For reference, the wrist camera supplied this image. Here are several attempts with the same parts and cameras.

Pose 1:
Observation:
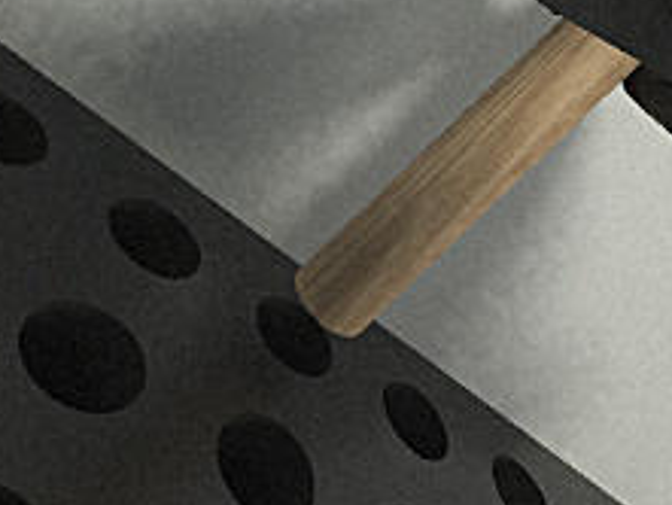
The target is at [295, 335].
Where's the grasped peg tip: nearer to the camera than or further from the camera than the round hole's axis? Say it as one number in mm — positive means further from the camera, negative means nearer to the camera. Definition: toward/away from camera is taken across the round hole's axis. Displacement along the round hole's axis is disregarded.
0.0
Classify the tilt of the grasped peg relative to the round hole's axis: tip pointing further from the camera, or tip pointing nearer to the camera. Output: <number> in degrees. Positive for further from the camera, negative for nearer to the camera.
-0.3
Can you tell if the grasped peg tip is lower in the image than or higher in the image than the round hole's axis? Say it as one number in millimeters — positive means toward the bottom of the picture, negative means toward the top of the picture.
-0.2

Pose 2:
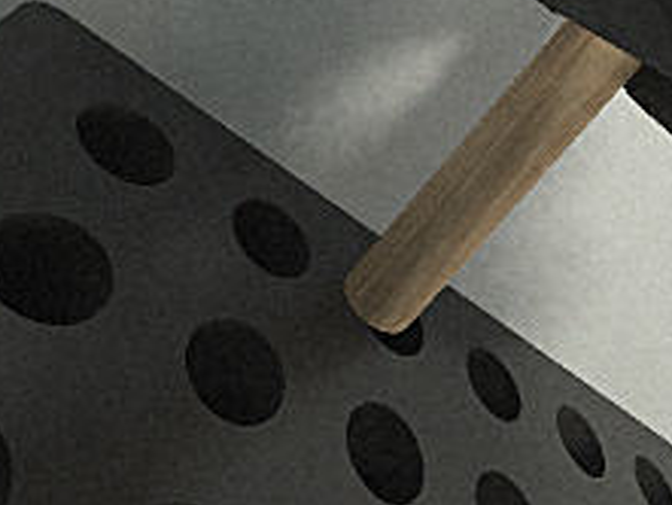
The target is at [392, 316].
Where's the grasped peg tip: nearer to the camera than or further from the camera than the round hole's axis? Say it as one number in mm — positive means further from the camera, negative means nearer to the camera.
-1.7
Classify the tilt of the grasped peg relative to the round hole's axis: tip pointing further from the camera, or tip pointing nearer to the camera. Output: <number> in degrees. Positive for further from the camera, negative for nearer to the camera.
4.9
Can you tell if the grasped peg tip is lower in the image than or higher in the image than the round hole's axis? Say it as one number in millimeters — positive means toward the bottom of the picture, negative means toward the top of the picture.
-3.1

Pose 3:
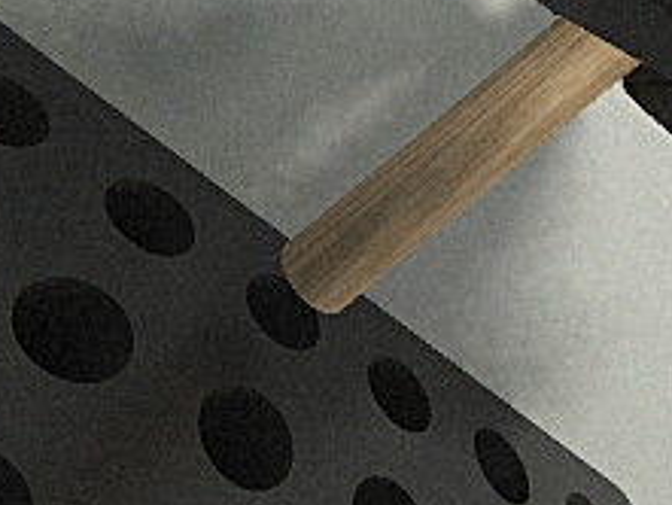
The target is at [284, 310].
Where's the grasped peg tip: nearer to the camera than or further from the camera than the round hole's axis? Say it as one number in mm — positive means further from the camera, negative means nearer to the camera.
-2.9
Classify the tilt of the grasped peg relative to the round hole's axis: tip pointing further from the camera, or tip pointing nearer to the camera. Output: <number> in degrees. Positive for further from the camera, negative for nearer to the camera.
-1.4

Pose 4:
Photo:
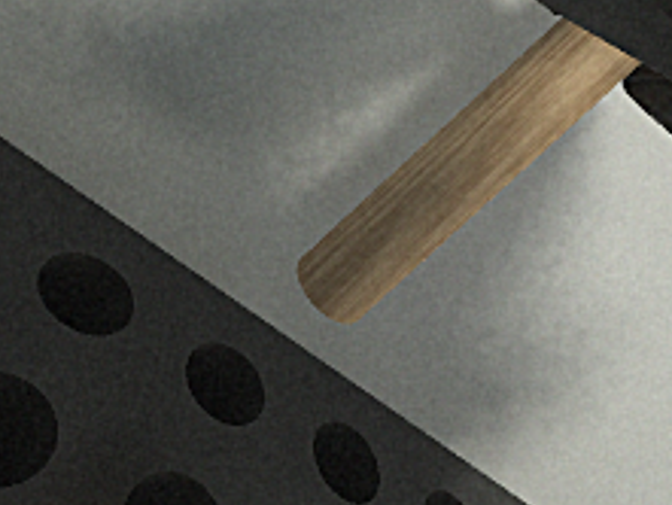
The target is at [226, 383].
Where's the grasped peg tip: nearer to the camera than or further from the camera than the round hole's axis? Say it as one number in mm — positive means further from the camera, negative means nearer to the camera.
0.0
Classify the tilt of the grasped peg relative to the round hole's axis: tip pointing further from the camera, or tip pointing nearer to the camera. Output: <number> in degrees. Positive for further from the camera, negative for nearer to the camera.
0.0
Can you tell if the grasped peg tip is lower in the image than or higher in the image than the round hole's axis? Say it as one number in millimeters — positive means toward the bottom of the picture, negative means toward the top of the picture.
0.0

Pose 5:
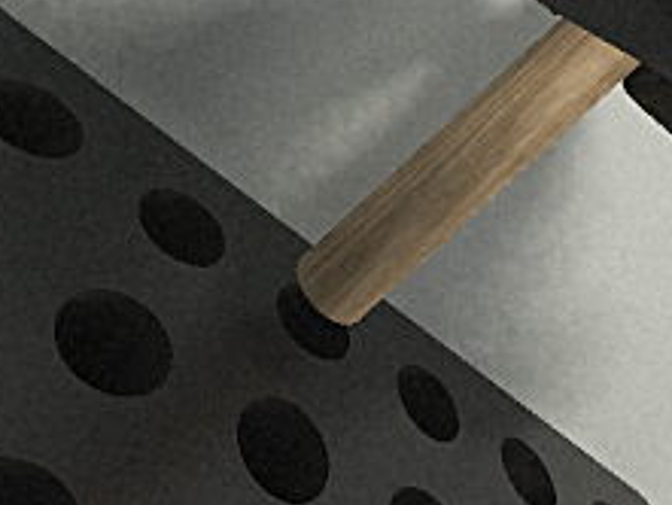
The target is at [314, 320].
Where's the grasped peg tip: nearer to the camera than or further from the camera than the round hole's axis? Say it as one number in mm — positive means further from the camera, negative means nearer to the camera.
-1.7
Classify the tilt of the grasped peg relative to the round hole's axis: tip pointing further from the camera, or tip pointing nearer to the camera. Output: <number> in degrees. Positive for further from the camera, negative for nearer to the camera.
0.0
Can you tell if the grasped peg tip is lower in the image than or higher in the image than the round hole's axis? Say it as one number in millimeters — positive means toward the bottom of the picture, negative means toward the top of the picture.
-1.7

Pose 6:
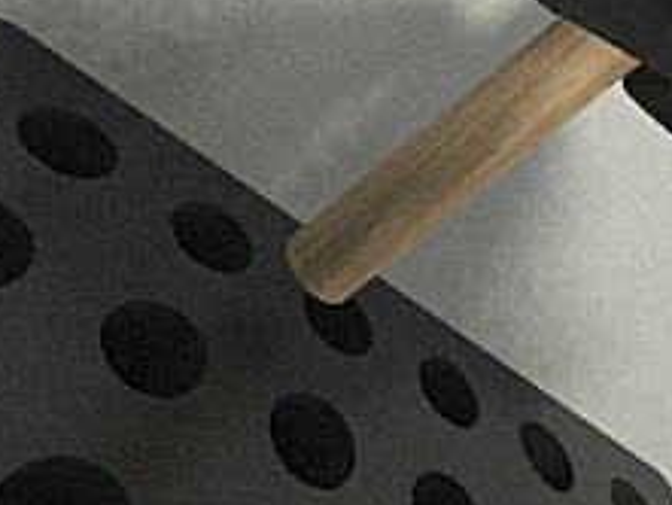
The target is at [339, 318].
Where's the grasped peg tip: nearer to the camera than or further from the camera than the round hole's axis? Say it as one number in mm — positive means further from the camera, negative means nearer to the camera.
-6.6
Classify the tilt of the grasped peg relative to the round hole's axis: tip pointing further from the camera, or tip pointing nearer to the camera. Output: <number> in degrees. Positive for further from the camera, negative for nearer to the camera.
-0.2
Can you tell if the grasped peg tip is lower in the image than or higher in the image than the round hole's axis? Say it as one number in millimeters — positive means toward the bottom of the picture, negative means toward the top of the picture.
-6.9

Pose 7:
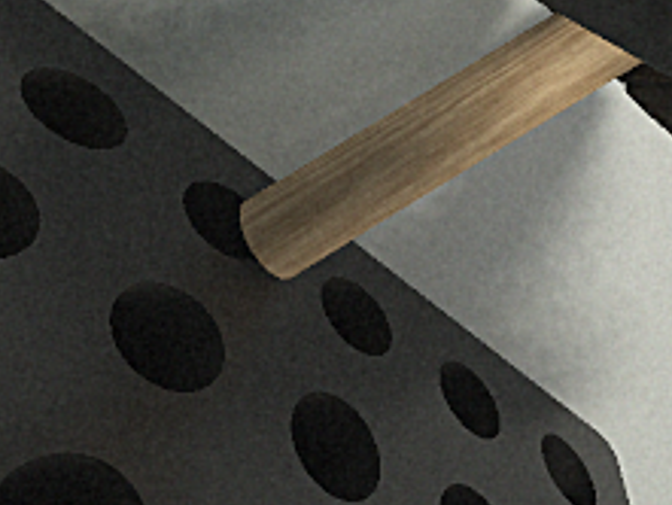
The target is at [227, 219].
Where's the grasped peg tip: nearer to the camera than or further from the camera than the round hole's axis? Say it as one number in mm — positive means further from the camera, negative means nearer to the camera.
1.2
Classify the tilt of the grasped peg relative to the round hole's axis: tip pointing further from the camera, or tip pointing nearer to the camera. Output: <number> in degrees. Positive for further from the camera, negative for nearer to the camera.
-4.7
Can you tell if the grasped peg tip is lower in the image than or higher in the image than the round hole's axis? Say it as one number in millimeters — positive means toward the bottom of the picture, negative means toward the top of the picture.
5.2

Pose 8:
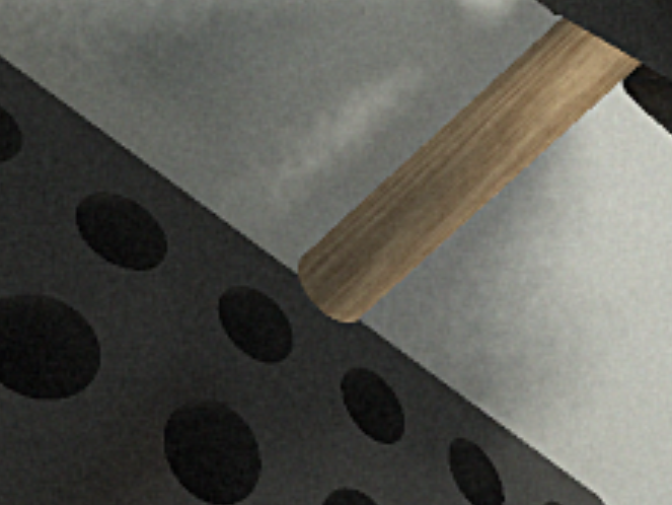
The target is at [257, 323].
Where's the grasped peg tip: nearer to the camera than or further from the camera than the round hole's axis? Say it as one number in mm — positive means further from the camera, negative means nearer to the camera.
-1.7
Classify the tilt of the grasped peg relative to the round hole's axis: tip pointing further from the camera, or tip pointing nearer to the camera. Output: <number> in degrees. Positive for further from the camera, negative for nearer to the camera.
0.6
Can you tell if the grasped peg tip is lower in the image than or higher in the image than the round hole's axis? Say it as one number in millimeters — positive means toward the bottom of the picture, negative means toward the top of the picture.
3.1
